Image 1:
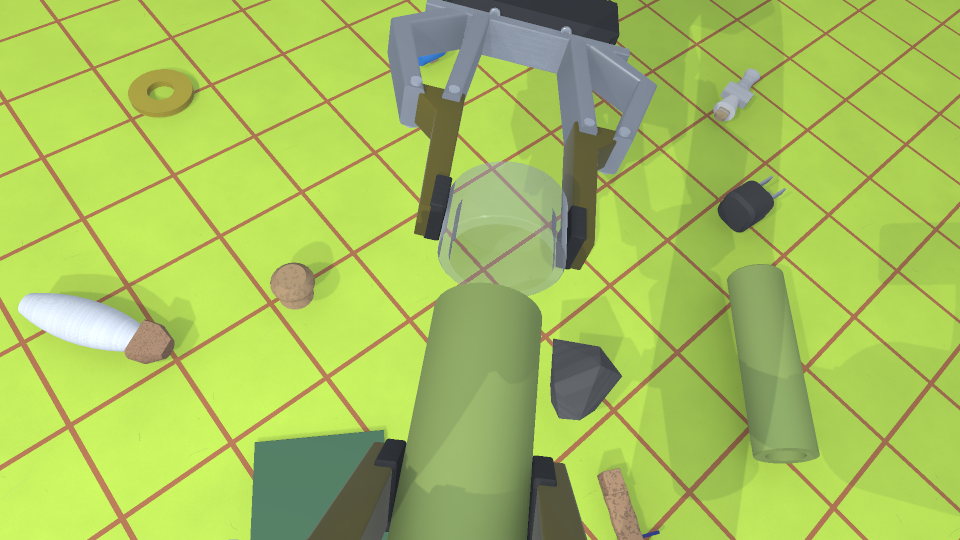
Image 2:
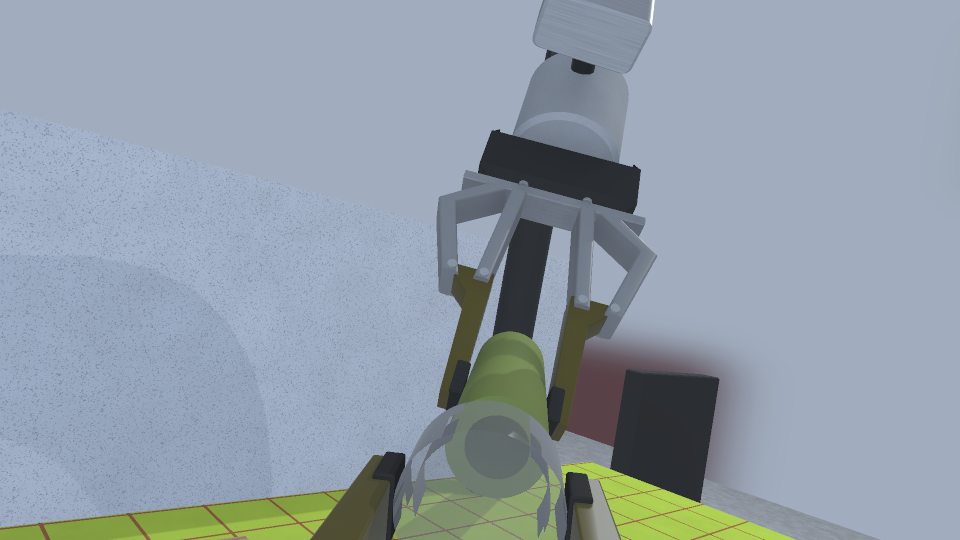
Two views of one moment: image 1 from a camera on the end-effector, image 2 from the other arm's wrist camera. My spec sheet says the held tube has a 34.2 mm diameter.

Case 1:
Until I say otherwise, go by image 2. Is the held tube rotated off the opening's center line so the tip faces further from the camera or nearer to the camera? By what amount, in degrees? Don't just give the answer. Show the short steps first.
Tip at [496, 447]
50 mm back along its center line: [504, 402]
If it were straight, that would be at [503, 401]
The difference has a component of 0.2 px further from the camera
At about 2.42 px/mm, that's 0.2 / 2.42 = 0.1 mm
Its back end leans asin(0.1 / 50) = 0° that way
=> 0 degrees

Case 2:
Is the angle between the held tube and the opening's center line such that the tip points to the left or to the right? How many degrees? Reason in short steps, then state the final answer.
Tip at [496, 447]
50 mm back along its center line: [504, 402]
If it were straight, that would be at [503, 401]
The difference has a component of 1.2 px to the right
At about 2.48 px/mm, that's 1.2 / 2.48 = 0.5 mm
Its back end leans asin(0.5 / 50) = 1° that way, so its tip points to the left
=> left, 1 degree

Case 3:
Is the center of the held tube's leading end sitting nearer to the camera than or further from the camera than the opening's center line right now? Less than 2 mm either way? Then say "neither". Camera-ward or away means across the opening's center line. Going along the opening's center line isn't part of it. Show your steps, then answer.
Image 2: tip at [496, 447], opening at [485, 473]
Image 1: tip at [487, 315], opening at [501, 260]
Let g be the gap along the axis, d the offset away from image 2's camera, and s the offset to the right in image 2
s ≈ 2.2 mm
In image 2 it looks 8.6 mm out along the axis: 0.39 g - 0.92 d + 0.01 s = 8.6
In image 1 it looks 17.8 mm out along the axis: 0.77 g + 0.63 d - 0.07 s = 17.8
Solving: g = 23.0 mm, d = 0.4 mm
=> neither

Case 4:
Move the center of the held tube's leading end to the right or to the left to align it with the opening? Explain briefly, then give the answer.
Tip at [496, 447], opening at [485, 473]
Gap along the axis ≈ 22.8 mm
Pushed straight in, it lands at [493, 476]
Its miss has a component of 7.5 px to the right
Scale that way ≈ 3.49 px/mm
Offset = 7.5 / 3.49 = 2.1 mm
=> left
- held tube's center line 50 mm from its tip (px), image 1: [466, 471]
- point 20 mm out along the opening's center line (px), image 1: [495, 309]
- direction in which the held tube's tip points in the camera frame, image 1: [0.12, -0.78, 0.62]
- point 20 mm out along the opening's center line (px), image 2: [490, 448]
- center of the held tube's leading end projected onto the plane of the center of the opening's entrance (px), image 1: [494, 260]

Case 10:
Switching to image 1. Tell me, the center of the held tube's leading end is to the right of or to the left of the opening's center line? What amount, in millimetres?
left, 2.2 mm
